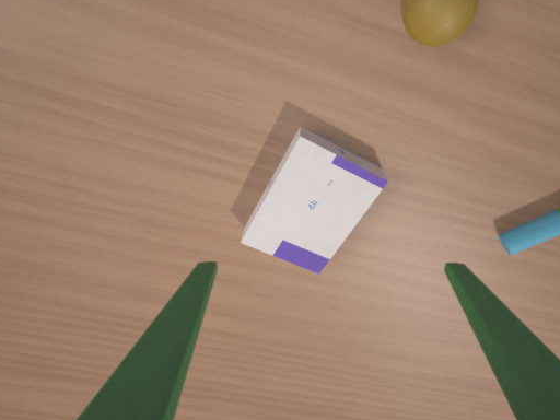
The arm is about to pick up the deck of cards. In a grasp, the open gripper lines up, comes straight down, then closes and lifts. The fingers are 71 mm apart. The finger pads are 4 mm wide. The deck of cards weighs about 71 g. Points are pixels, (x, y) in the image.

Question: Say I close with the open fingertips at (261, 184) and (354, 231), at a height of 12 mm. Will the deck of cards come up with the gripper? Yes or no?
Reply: Yes
